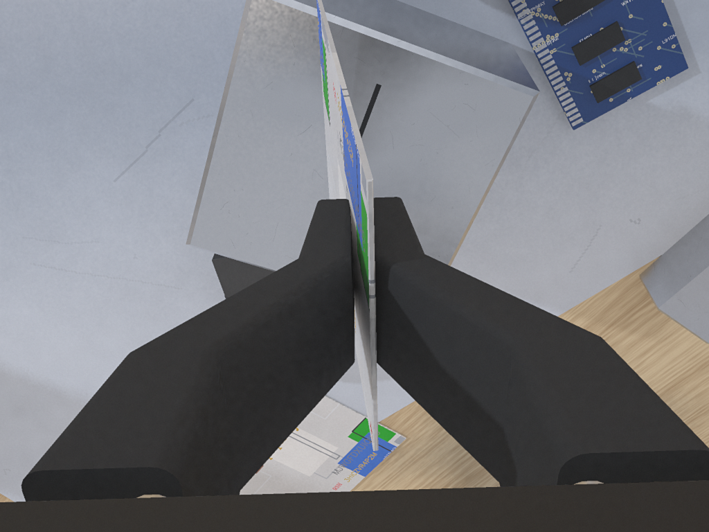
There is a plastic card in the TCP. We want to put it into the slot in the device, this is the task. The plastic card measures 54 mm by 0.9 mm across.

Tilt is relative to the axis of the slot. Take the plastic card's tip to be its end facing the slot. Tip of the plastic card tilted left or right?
Left

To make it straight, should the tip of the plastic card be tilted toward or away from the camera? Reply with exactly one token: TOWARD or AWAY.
AWAY

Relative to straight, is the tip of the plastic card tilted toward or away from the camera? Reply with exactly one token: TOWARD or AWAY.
TOWARD

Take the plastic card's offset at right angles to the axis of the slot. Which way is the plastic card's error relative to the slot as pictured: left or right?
Left

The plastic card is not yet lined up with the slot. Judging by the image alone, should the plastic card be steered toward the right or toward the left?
Toward the right

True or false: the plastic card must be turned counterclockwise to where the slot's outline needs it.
False

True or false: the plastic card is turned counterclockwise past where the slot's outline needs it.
True

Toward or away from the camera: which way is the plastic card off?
Toward the camera
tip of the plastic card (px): (325, 107)
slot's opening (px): (344, 177)
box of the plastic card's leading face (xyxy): [316, 1, 332, 195]
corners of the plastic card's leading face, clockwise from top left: (316, 1), (320, 1), (332, 195), (329, 195)
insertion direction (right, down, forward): [0.03, -0.55, 0.84]
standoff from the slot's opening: 0.3 cm
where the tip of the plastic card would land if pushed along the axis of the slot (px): (326, 103)
